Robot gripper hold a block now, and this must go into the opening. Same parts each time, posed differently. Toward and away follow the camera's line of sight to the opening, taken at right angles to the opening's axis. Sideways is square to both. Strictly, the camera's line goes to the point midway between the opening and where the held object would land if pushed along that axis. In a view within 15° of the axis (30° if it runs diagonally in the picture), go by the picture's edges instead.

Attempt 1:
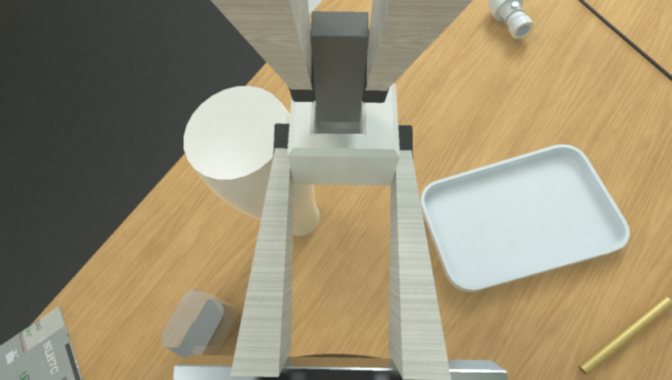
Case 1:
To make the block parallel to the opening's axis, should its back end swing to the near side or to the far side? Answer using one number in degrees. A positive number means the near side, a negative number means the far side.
0
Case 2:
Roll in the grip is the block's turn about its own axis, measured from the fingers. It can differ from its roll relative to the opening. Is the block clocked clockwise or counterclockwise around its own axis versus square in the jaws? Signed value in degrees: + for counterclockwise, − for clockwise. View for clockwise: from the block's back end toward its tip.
0
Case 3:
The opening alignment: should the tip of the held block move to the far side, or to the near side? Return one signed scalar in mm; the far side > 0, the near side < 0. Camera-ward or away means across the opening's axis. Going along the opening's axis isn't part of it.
0
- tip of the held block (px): (338,111)
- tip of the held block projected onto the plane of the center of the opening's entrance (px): (338,118)
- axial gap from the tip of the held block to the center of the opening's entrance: 4 mm

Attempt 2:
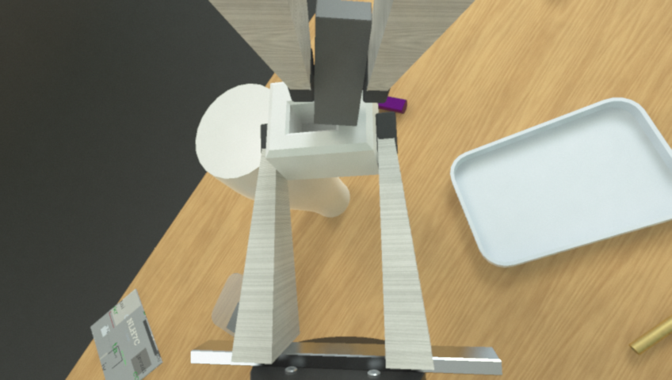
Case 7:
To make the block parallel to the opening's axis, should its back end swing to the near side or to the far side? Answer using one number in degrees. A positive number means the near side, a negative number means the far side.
9
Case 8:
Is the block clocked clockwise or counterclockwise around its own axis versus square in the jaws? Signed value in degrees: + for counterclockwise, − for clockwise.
-1
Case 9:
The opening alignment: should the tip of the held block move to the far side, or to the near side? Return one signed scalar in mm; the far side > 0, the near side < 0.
7
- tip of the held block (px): (335,116)
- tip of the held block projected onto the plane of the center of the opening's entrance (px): (337,120)
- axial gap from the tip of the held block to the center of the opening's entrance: 3 mm

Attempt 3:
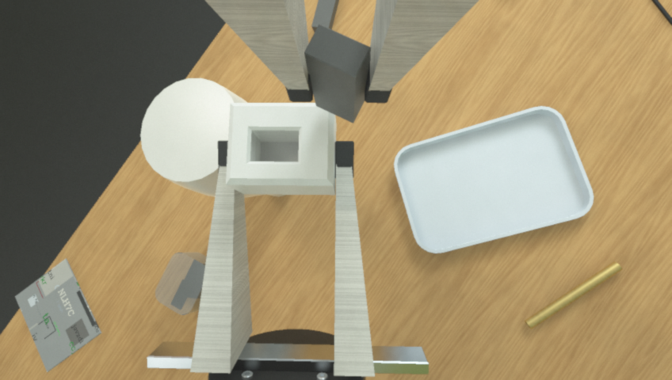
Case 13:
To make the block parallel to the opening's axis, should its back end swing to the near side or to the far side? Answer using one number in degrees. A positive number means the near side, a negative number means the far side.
-1
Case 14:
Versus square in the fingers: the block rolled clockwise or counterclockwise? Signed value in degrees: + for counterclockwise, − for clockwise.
-25
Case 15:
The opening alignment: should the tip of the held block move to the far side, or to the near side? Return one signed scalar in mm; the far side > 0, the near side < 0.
-6
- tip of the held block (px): (340,104)
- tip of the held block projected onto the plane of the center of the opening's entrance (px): (340,109)
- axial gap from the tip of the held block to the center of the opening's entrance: 6 mm

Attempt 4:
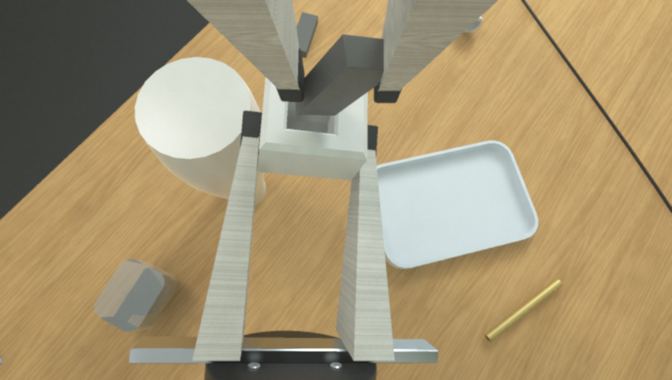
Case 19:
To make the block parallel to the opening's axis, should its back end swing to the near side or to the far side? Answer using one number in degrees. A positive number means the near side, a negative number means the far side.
-4
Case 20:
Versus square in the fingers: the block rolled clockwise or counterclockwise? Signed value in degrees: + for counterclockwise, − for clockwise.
9
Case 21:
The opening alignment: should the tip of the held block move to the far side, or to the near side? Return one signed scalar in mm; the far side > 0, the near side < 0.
-2
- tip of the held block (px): (314,103)
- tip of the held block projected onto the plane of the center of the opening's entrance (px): (312,111)
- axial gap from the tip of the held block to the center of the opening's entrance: 7 mm
